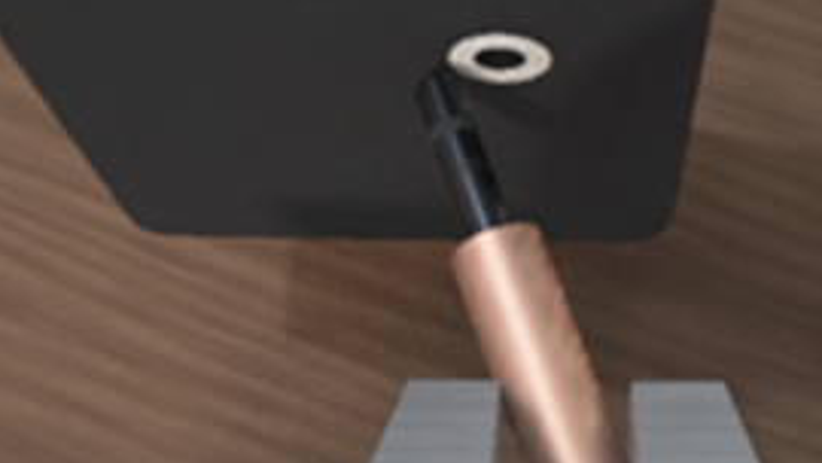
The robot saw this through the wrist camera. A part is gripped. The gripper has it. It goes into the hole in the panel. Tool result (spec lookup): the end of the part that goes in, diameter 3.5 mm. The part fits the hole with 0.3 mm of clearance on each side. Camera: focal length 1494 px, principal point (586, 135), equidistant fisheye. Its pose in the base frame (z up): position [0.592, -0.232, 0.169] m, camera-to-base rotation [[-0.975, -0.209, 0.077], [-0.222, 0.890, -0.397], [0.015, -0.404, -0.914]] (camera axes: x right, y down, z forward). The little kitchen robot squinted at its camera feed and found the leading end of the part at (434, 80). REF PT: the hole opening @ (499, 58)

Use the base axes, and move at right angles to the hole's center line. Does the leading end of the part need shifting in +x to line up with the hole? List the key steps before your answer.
Move right ≈ 4.8 mm, along [-0.97, -0.22, -0.08]
Move away from the camera ≈ -0.6 mm, along [0.07, 0.02, -1.00]
x: 4.8 × -0.97 + -0.6 × 0.07 = -4.7 mm
So: no
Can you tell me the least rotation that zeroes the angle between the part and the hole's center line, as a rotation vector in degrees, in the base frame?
[0, 0, -21]
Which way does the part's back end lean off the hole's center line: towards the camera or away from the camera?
towards
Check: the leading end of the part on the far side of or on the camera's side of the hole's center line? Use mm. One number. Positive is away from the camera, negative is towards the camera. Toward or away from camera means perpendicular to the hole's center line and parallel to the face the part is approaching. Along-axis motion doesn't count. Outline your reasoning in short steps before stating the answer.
Tip at (434, 80), hole at (499, 58)
Gap along the axis ≈ 1.7 mm
Pushed straight in, it lands at (435, 59)
Its miss has a component of 3.3 px away from the camera
Scale that way ≈ 5.97 px/mm
Offset = 3.3 / 5.97 = 0.6 mm
So: 0.6
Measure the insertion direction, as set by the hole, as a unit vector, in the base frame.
[0.22, -0.98, 0.00]
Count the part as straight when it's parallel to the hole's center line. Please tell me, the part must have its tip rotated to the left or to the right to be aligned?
To the right.
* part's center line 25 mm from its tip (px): (547, 386)
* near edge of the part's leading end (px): (434, 72)
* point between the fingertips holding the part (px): (566, 404)
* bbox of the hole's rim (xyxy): [472, 46, 527, 71]
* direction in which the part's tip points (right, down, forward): [-0.35, -0.86, 0.38]
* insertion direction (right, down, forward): [0.00, -0.91, 0.40]
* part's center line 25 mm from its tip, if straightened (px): (419, 407)
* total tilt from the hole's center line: 21 degrees
